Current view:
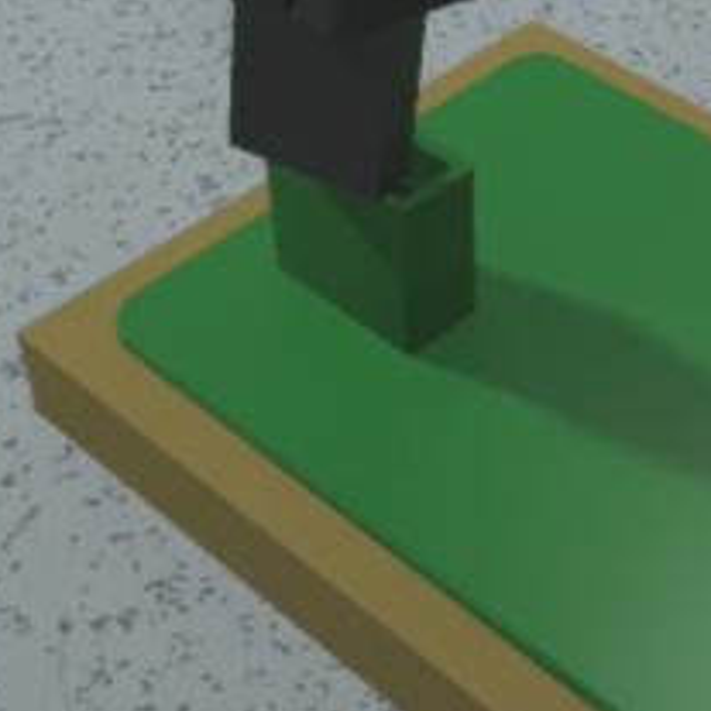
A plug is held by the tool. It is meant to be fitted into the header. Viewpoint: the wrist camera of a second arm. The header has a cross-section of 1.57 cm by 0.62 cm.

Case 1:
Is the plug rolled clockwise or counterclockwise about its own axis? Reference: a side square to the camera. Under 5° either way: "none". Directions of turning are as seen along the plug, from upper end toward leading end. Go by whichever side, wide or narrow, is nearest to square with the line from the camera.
Clockwise
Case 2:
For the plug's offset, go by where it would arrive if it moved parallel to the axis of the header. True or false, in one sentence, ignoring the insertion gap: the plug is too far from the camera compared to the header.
False, it is not too far from the camera.
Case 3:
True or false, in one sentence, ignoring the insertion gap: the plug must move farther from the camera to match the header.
True, it must move farther from the camera.
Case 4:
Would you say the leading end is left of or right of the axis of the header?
Left
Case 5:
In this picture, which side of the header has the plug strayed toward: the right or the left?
It has strayed toward the left.
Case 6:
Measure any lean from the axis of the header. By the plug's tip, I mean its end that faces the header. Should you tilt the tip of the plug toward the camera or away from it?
away
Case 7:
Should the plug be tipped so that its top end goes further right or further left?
left
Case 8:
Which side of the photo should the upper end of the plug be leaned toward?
The left.
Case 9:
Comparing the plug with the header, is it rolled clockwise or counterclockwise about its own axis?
Counterclockwise
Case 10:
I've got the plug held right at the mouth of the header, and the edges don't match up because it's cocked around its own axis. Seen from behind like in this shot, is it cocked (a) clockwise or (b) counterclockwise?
b
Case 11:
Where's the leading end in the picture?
[318, 163]
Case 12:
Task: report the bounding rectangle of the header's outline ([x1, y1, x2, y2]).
[280, 92, 453, 199]
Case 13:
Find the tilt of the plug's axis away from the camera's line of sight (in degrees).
59°
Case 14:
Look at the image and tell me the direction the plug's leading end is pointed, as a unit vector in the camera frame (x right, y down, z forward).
[-0.15, 0.83, 0.54]
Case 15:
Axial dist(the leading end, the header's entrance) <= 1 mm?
Yes
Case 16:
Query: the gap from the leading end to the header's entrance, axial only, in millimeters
0.9 mm
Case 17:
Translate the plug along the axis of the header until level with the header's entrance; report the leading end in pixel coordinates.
[319, 171]
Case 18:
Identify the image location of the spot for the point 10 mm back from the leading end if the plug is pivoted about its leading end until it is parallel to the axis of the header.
[309, 69]
